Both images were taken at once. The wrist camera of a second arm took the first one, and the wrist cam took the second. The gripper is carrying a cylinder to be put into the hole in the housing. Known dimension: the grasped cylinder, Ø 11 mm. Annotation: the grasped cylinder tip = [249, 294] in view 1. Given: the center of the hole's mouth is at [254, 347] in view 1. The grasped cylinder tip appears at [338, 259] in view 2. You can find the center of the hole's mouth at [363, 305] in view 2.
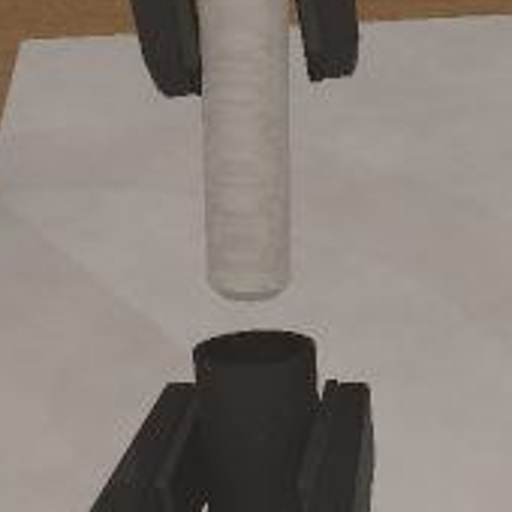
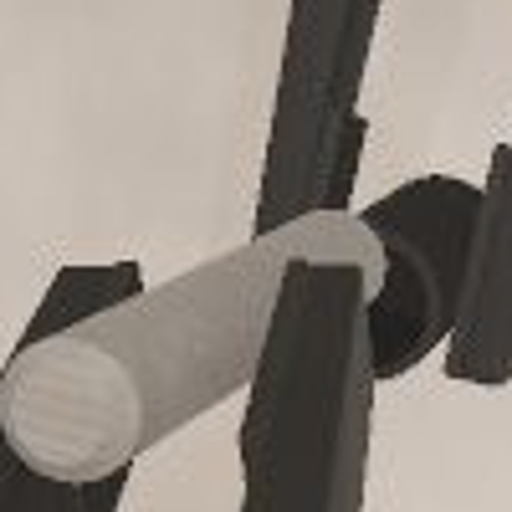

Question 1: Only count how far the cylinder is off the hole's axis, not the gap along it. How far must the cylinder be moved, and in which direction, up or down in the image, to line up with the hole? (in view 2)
7 mm down
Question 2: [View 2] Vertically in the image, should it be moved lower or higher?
Lower
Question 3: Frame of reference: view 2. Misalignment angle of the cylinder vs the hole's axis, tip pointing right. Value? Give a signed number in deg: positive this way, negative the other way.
3
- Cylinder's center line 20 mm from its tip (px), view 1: [246, 145]
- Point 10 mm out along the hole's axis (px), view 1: [249, 279]
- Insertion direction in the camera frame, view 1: [0.00, 0.94, 0.34]
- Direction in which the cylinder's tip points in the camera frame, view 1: [-0.06, 0.94, 0.33]
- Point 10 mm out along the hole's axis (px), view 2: [339, 323]
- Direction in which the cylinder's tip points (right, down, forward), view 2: [0.14, -0.22, 0.97]
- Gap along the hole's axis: 10 mm
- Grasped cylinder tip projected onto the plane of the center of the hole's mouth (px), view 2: [361, 243]
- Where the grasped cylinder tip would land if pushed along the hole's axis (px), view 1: [254, 361]
